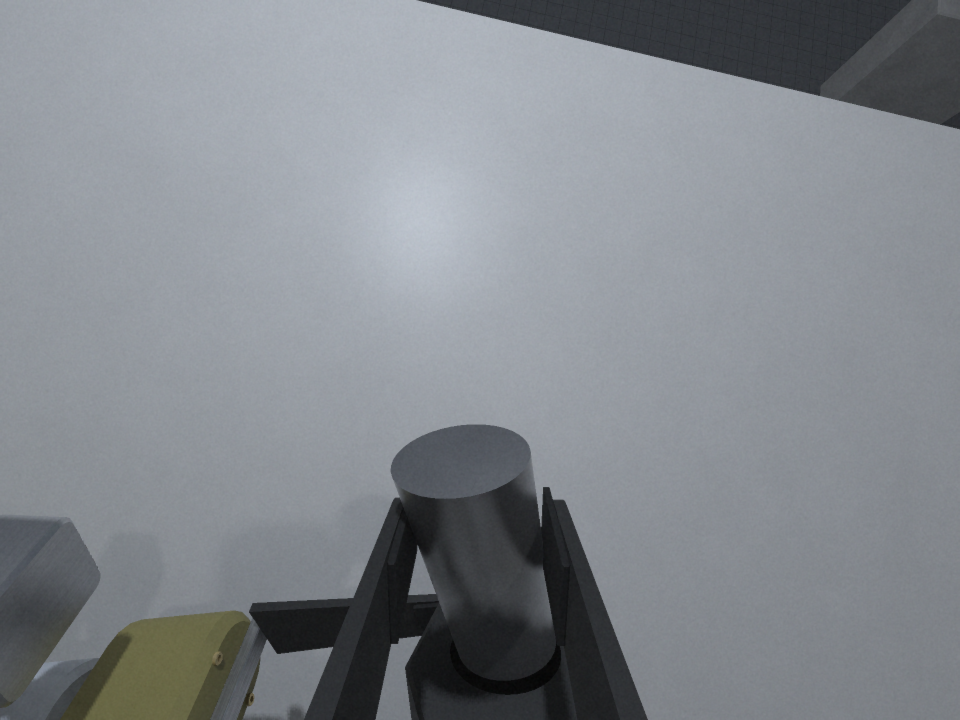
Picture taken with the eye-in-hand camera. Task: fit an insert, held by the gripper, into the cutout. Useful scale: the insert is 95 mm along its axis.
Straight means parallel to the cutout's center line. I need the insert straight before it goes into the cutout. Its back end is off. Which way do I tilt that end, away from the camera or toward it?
Away from the camera.
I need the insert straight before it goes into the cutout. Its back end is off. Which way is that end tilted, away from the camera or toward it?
Toward the camera.
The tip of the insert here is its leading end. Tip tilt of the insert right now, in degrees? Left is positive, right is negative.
-9°
